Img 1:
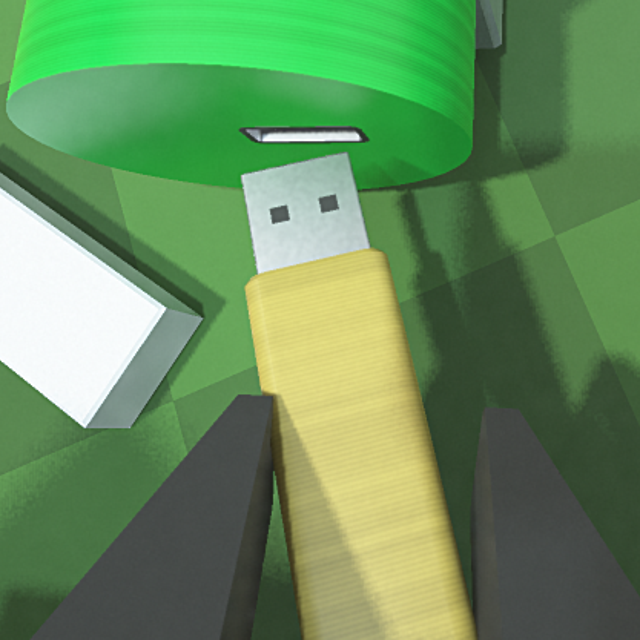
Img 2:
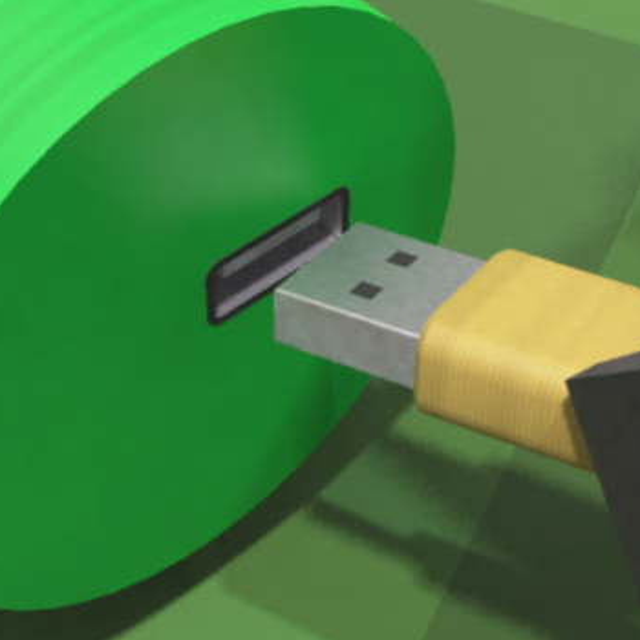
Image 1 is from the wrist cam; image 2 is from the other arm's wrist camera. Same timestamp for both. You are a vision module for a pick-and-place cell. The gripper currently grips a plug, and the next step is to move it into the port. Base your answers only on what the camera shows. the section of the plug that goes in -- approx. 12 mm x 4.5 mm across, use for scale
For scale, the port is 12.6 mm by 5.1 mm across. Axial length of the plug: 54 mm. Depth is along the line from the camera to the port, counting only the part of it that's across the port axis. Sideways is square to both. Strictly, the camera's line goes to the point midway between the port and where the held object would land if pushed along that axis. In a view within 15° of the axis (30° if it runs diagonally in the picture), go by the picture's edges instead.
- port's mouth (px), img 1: (304, 134)
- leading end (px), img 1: (296, 170)
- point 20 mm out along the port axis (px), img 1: (289, 314)
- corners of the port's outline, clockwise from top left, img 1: (244, 129), (352, 127), (363, 140), (259, 141)
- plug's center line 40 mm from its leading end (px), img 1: (374, 557)
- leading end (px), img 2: (315, 279)
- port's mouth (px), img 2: (279, 255)
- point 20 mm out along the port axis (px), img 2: (467, 407)
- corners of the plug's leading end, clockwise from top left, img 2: (272, 288), (357, 219), (354, 271), (271, 342)
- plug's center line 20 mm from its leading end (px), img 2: (563, 360)
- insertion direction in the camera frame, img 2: [-0.68, -0.53, 0.50]
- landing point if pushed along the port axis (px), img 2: (276, 248)
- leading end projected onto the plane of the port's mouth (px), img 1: (299, 132)
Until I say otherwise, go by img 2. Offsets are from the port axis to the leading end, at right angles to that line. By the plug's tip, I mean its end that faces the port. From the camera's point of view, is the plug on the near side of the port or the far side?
The near side.
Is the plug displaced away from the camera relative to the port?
No
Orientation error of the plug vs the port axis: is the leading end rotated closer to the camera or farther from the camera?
closer
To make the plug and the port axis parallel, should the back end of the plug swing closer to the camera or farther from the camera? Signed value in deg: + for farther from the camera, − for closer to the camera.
-4
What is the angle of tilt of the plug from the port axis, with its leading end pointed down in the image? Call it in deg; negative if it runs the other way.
19
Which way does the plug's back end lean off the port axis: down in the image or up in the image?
up
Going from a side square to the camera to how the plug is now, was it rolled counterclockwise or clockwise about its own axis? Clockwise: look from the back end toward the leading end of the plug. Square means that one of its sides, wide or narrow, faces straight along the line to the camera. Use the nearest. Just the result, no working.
counterclockwise
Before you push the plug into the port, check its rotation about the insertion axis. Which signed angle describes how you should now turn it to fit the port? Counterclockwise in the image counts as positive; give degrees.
+13°
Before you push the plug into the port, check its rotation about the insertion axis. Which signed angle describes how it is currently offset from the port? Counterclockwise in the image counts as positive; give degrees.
-13°
